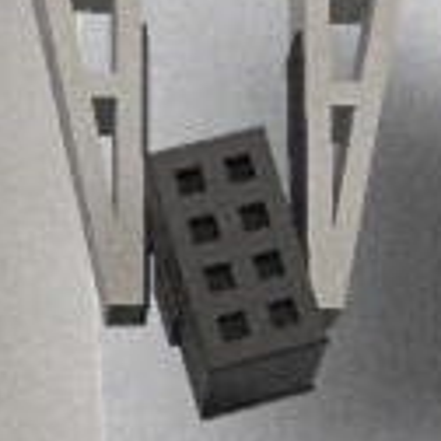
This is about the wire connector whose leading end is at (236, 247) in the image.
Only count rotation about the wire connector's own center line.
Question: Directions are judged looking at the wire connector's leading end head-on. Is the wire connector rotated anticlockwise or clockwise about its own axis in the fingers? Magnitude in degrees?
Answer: 15° anticlockwise
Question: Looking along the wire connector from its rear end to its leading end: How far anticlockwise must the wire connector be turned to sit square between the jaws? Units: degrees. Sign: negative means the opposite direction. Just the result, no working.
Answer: 15
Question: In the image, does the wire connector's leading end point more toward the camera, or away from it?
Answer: Toward
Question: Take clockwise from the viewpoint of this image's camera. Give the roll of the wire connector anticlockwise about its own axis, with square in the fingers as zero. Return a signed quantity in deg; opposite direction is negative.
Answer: 15
